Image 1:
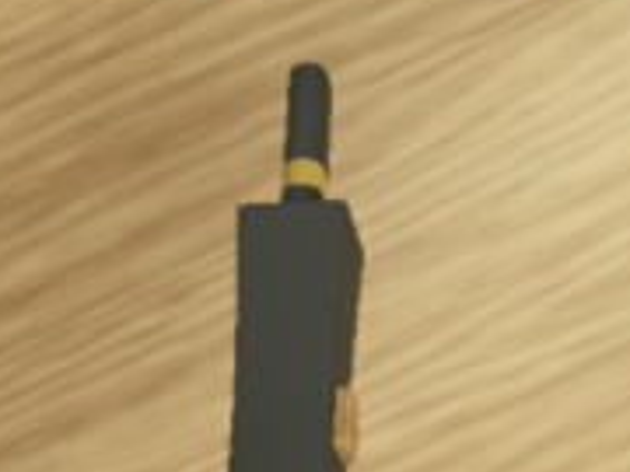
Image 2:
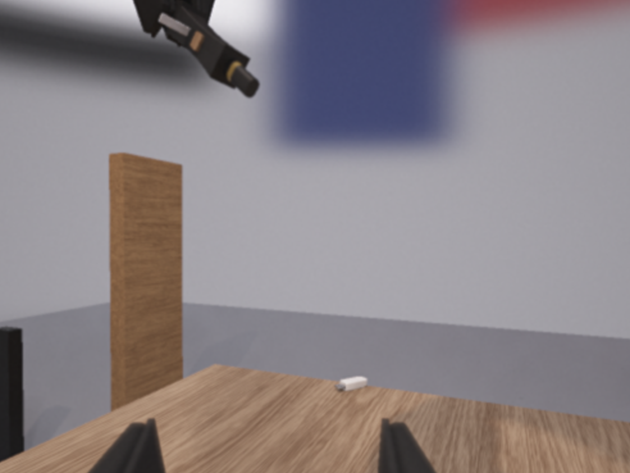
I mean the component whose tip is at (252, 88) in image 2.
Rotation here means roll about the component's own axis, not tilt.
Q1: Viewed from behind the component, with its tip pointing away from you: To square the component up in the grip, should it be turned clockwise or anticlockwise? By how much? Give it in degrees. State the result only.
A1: clockwise, 7°
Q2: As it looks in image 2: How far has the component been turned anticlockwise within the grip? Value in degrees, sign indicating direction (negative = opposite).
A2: -7
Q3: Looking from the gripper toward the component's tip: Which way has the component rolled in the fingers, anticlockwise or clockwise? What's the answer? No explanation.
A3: anticlockwise
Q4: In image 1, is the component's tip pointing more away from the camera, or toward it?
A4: away
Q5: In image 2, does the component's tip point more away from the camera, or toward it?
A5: toward
